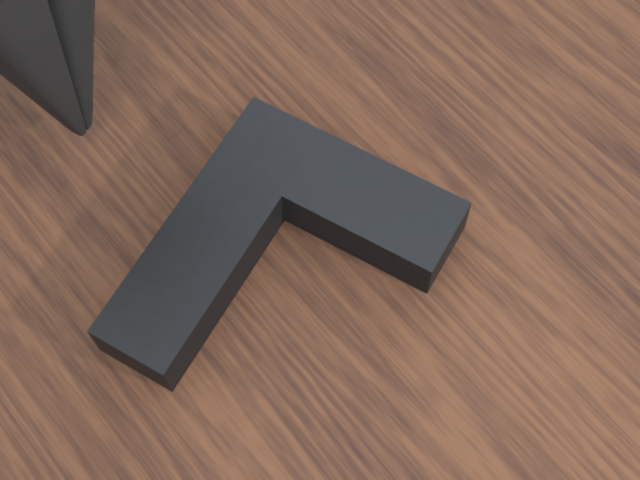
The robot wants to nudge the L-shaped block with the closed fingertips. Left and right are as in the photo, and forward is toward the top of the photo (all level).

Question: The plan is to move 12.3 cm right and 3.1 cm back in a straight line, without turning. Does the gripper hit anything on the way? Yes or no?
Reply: Yes
